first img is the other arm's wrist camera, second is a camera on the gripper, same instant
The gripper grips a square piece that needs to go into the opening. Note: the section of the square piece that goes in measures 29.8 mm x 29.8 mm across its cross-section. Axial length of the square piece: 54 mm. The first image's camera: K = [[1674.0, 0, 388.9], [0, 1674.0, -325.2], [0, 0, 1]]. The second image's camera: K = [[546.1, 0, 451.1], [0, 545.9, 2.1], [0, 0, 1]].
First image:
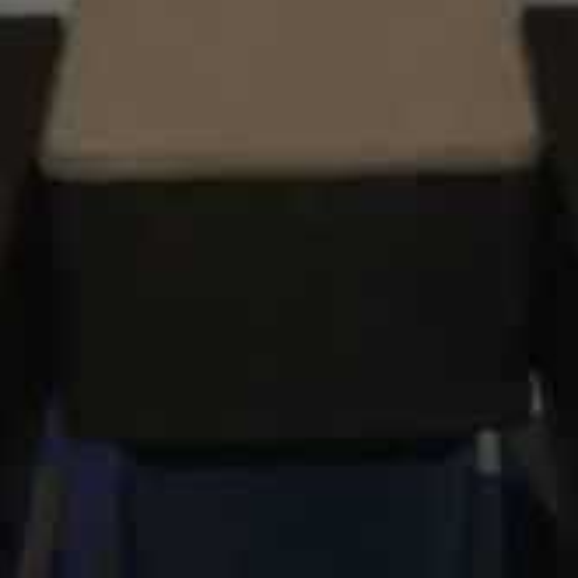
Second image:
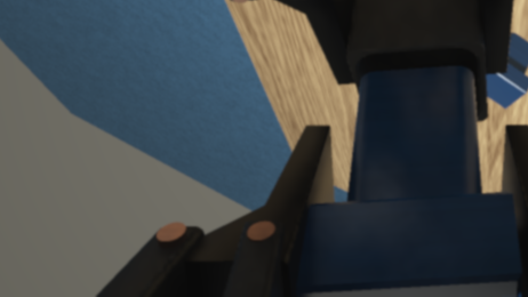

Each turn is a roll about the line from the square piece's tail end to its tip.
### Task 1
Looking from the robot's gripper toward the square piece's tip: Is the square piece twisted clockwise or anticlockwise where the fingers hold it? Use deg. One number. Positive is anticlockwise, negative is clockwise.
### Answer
7
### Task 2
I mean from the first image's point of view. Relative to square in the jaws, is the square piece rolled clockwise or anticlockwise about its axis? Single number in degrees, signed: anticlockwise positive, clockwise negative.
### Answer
-7
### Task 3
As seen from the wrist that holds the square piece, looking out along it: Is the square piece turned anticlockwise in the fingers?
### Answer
Yes
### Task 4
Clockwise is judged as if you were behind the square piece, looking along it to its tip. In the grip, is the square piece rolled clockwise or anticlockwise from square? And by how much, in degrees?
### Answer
7° anticlockwise
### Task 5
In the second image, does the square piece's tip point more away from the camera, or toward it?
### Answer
Away
